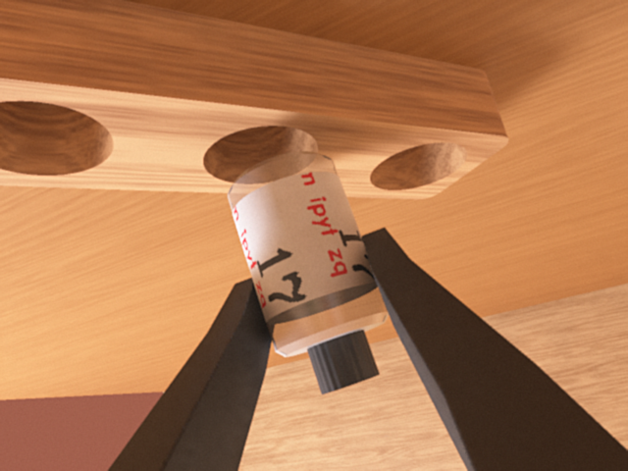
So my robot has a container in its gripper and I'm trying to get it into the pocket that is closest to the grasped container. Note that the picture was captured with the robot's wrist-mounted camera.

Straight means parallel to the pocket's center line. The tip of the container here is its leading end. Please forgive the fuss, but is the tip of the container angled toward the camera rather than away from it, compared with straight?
Yes

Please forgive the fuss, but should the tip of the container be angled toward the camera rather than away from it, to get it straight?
No

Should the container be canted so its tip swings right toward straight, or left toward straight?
Right

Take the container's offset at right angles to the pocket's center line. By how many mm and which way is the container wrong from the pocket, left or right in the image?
4.4 mm right

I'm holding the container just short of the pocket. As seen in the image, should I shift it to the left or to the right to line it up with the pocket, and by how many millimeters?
To the left, 4.4 mm

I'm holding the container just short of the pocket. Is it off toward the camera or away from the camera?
It's off toward the camera.

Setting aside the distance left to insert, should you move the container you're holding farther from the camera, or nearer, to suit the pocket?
Farther
